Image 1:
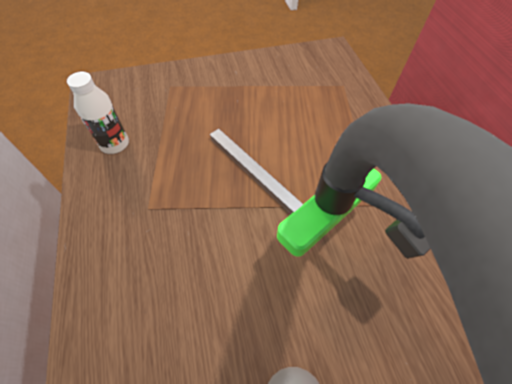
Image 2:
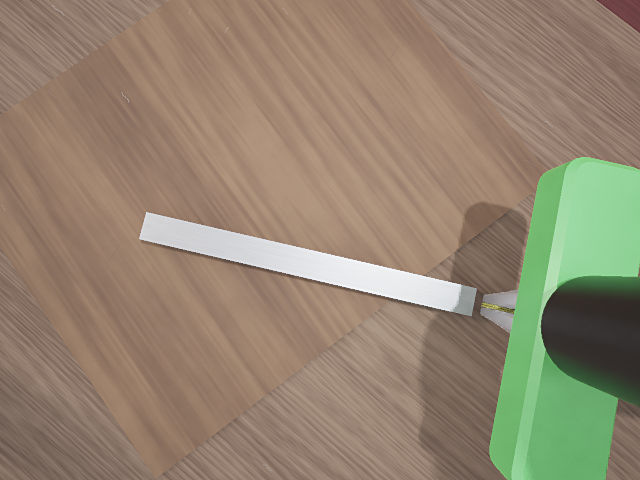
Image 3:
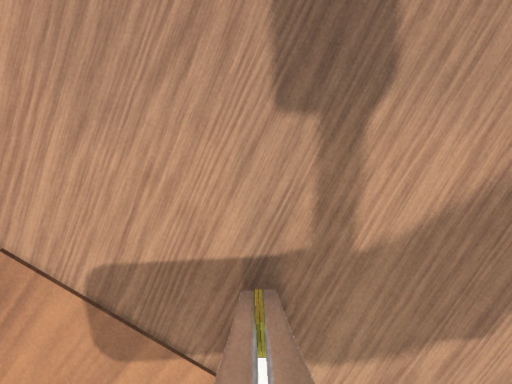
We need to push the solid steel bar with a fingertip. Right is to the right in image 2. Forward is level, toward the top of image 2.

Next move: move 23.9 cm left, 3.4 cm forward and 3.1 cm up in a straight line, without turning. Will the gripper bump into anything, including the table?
Yes.
